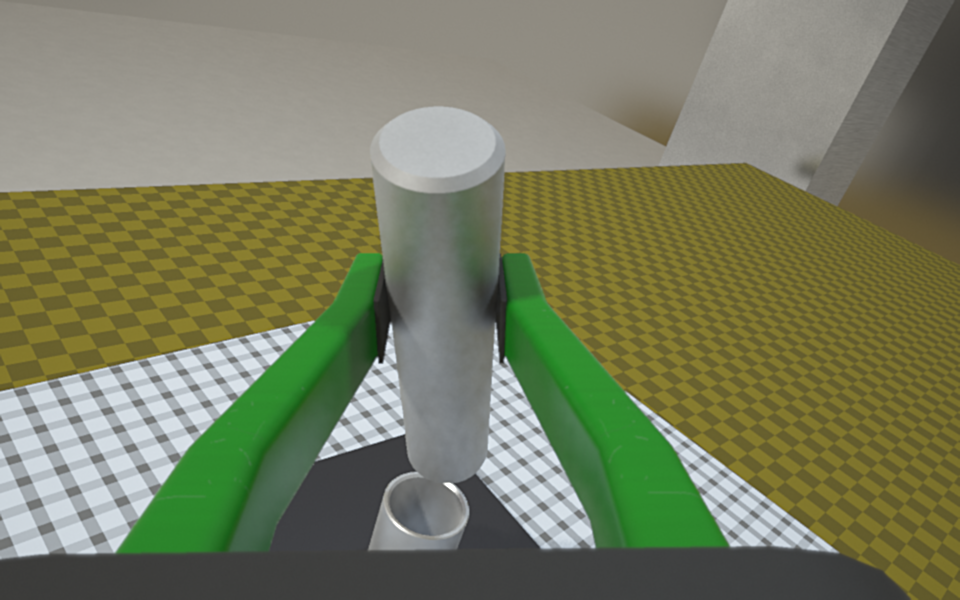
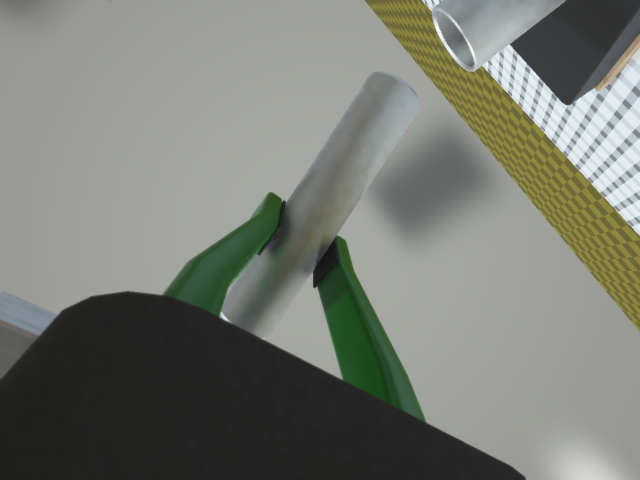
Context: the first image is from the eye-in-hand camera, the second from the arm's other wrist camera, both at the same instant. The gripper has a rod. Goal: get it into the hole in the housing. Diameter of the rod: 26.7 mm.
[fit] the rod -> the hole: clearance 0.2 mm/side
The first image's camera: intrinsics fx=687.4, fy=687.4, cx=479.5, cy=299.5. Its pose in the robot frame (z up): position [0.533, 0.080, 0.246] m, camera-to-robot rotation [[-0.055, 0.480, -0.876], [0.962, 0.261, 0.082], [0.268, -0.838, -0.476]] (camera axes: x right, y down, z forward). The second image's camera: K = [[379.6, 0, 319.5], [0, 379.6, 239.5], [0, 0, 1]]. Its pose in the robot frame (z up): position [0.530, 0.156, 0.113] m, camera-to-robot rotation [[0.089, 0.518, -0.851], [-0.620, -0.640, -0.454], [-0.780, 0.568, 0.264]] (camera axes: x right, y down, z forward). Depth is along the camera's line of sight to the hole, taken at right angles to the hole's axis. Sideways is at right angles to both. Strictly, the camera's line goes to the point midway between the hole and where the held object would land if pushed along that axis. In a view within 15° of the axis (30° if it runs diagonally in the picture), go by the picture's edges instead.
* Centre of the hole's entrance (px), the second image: [453, 41]
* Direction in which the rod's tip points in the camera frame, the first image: [-0.02, 0.65, 0.76]
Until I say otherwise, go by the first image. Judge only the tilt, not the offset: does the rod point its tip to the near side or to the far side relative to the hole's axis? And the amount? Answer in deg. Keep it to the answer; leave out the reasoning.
Far side, 22.5°
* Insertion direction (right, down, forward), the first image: [-0.27, 0.84, 0.48]
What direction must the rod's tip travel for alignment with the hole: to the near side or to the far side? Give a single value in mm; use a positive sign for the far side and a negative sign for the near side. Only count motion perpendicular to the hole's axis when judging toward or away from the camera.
3.5
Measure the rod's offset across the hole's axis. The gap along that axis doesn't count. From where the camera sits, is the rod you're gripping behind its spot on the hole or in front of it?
In front
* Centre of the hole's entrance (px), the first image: [427, 503]
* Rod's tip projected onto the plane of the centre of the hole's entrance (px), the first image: [426, 511]
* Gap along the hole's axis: 30.0 mm
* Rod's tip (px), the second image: [396, 89]
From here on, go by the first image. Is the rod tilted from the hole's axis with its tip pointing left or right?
Right
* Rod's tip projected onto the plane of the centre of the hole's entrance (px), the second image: [455, 40]
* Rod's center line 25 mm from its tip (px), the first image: [446, 409]
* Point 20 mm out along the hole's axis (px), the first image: [440, 463]
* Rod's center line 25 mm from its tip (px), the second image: [365, 137]
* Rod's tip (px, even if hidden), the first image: [447, 449]
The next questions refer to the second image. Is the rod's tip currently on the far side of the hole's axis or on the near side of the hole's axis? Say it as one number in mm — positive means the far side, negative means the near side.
-3.5
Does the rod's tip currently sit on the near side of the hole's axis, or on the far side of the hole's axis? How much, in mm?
Near side, 3.5 mm
